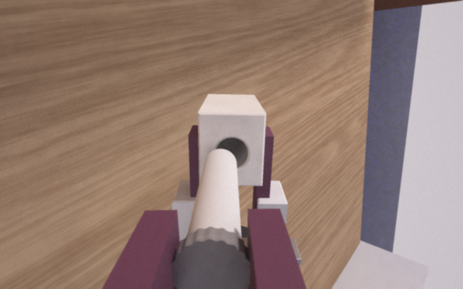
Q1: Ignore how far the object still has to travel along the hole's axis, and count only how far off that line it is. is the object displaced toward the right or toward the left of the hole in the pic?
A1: toward the left
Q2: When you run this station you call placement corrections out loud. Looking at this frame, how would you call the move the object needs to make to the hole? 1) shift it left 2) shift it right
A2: 2
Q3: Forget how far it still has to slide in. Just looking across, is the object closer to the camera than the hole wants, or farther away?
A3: farther away
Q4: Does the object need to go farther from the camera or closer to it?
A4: Closer to the camera, by 4.4 mm.
